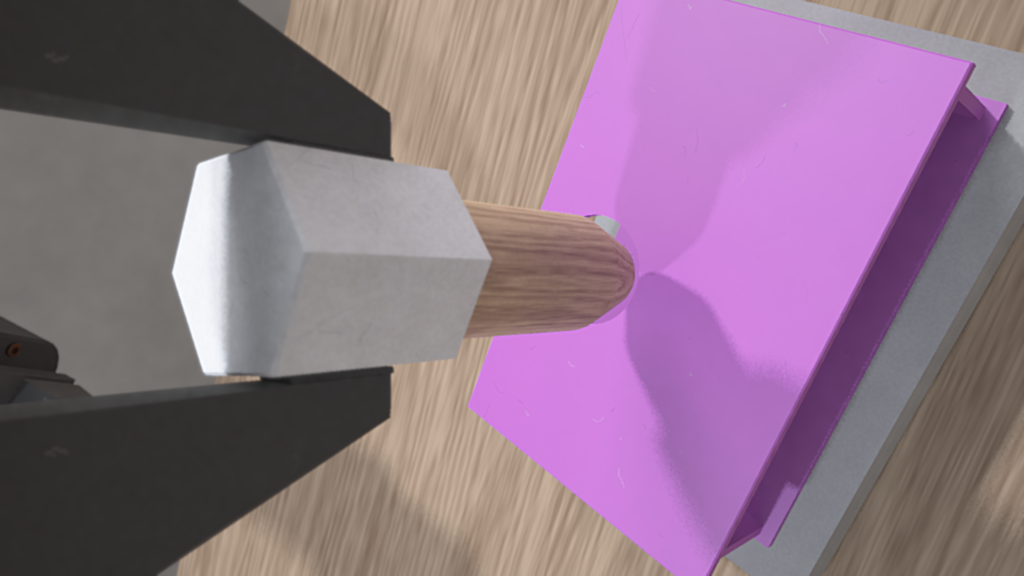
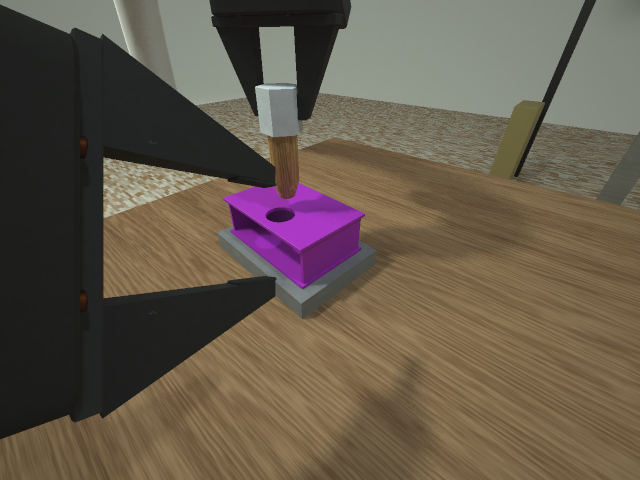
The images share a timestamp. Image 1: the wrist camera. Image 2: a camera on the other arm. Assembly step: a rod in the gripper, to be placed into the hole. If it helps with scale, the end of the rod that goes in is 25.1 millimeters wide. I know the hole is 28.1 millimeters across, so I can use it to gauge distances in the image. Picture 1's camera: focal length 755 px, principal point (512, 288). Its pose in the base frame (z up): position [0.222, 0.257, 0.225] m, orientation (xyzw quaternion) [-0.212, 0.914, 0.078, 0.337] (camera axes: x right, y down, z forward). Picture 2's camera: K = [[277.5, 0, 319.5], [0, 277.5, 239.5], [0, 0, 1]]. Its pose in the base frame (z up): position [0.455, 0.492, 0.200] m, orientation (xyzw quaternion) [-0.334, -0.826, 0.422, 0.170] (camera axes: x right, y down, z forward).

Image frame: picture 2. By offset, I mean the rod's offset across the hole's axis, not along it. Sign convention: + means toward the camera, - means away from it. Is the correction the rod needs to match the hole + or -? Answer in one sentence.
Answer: The correction is +.

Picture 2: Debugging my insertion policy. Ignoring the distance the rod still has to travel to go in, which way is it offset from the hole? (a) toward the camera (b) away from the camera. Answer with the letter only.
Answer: b

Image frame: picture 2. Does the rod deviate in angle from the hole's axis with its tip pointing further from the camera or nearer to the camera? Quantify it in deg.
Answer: 0°

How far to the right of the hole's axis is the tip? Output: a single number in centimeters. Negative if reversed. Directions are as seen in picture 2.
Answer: 0.78

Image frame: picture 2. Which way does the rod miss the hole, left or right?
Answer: right
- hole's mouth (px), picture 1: (591, 269)
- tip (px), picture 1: (606, 273)
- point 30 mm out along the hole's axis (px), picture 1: (516, 266)
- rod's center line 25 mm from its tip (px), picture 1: (538, 271)
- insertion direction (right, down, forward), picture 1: [0.65, 0.00, 0.76]
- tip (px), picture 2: (286, 195)
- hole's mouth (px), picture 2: (280, 214)
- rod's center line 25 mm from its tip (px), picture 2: (285, 170)
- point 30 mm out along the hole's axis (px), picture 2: (277, 185)
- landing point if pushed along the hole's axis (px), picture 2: (287, 208)
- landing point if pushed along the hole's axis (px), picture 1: (638, 274)
